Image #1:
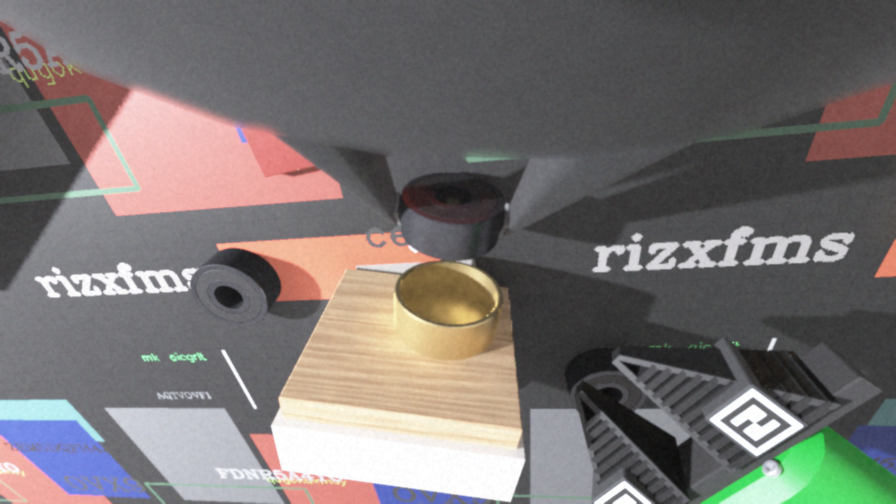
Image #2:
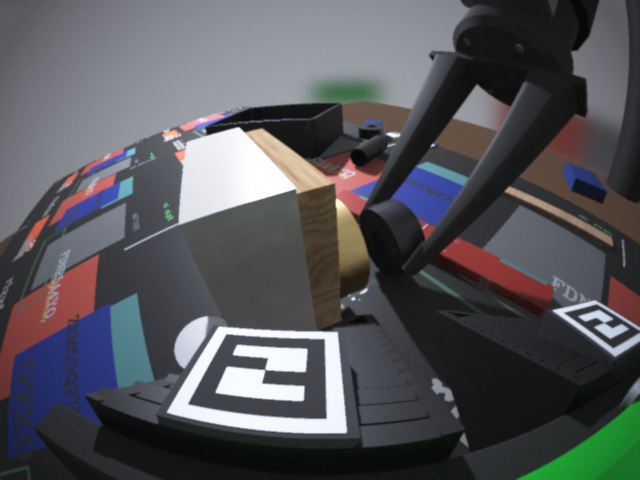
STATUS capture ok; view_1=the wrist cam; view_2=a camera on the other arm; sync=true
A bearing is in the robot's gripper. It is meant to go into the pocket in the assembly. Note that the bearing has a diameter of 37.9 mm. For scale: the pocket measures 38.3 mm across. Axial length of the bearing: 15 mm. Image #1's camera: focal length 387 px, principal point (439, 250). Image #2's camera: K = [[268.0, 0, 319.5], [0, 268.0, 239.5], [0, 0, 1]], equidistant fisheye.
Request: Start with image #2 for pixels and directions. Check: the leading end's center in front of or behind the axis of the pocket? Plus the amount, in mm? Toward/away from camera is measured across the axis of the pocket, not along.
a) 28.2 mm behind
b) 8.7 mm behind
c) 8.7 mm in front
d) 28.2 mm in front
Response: b
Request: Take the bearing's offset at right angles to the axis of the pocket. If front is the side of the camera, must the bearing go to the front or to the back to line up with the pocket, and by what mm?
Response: To the front, 8.7 mm.
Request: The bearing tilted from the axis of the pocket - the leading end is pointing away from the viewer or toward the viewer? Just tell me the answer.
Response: away
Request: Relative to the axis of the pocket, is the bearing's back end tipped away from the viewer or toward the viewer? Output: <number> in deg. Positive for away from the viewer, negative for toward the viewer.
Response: -3
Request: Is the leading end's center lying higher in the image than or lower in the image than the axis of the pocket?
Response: lower
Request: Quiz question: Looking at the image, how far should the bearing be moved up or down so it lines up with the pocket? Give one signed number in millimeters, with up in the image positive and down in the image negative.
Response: +5.6 mm
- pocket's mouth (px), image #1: (449, 289)
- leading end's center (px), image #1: (449, 230)
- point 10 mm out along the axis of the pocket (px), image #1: (451, 268)
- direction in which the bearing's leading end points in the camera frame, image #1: [-0.07, 0.79, 0.60]
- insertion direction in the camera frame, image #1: [-0.08, 0.85, 0.53]
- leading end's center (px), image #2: (378, 244)
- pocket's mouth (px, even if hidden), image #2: (344, 244)
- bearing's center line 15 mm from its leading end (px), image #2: (402, 233)
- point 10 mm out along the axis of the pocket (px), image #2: (363, 237)
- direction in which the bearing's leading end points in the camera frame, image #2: [-0.89, 0.38, -0.23]
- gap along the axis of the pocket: 21.0 mm
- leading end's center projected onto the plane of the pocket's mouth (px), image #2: (342, 258)
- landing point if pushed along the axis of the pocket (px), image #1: (445, 274)
